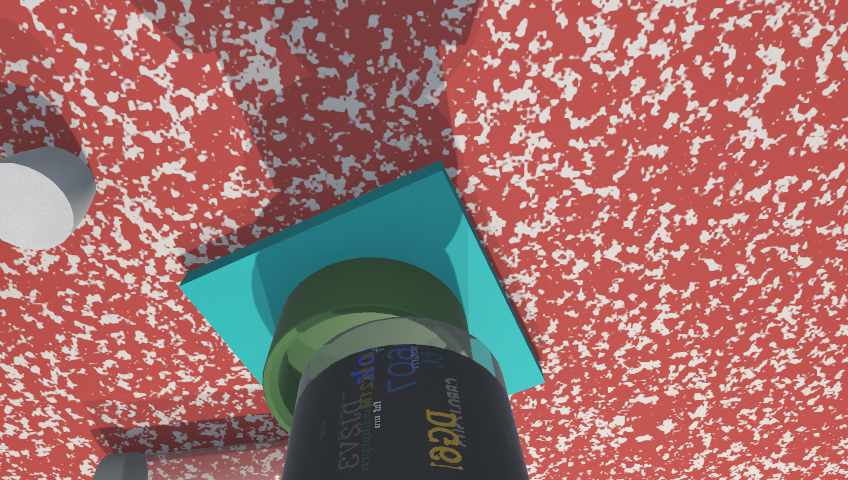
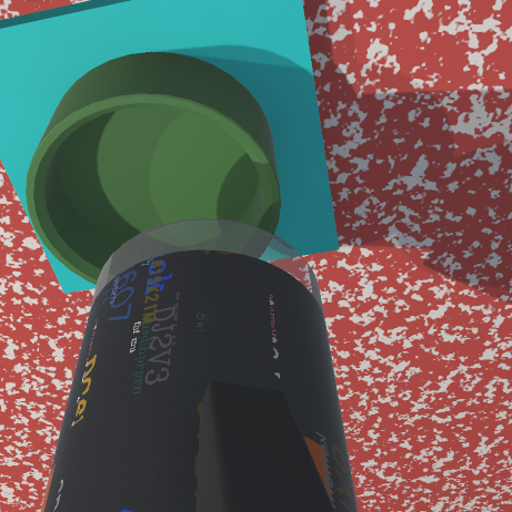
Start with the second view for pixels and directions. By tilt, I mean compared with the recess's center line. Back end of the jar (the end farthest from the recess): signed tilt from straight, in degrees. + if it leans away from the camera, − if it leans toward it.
2°
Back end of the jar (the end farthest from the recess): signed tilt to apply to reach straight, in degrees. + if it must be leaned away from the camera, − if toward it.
-2°
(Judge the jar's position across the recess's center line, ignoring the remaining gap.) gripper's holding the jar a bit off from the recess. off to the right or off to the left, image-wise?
to the right
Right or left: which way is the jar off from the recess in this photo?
It's off to the right.
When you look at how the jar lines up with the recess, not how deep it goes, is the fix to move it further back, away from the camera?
No
